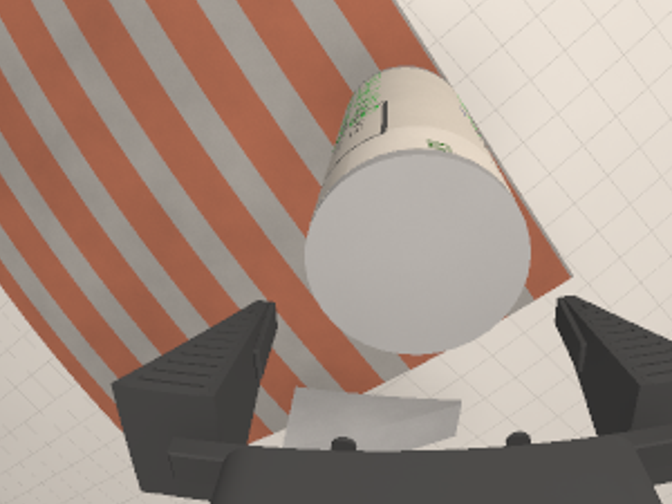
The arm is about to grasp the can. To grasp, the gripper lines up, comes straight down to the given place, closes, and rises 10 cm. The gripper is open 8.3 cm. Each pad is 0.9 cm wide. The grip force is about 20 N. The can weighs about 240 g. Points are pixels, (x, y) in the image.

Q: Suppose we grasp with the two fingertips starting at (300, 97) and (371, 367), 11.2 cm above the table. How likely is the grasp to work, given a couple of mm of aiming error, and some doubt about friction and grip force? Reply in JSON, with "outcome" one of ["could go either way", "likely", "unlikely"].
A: {"outcome": "could go either way"}
